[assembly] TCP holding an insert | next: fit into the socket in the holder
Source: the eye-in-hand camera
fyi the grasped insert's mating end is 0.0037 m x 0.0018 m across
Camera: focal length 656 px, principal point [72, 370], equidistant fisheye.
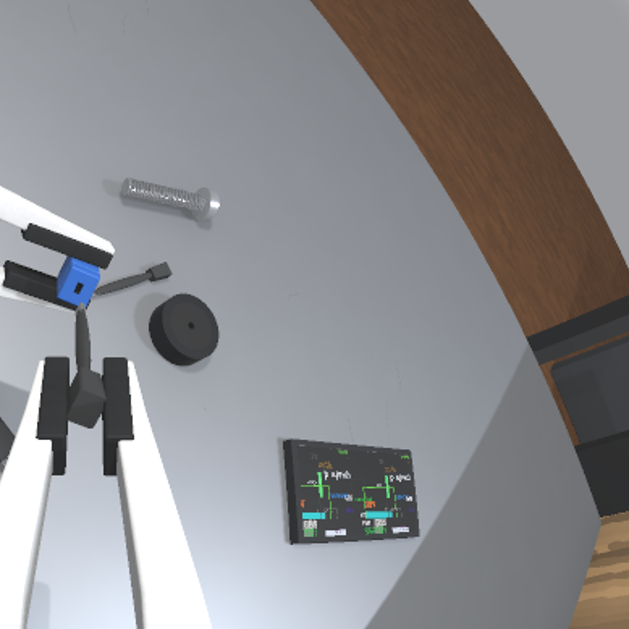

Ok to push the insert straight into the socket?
Yes. It's lined up and straight, so guide it straight in.
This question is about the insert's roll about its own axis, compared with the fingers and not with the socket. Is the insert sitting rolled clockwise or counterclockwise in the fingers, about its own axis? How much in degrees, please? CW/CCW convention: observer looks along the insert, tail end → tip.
Can't tell exactly from this view: somewhere between 31.0° clockwise and 8.0° counterclockwise. I'd look again from closer, or from another side.
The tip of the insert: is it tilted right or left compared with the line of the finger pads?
Left
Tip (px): [80, 307]
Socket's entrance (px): [78, 288]
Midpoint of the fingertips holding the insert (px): [85, 375]
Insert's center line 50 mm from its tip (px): [85, 382]
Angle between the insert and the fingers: 5.4°
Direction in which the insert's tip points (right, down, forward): [-0.01, -0.47, 0.88]
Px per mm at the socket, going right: 2.8
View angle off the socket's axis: 20.7°
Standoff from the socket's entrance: 18.4 mm
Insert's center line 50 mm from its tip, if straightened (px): [85, 381]
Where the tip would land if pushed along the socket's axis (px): [78, 287]
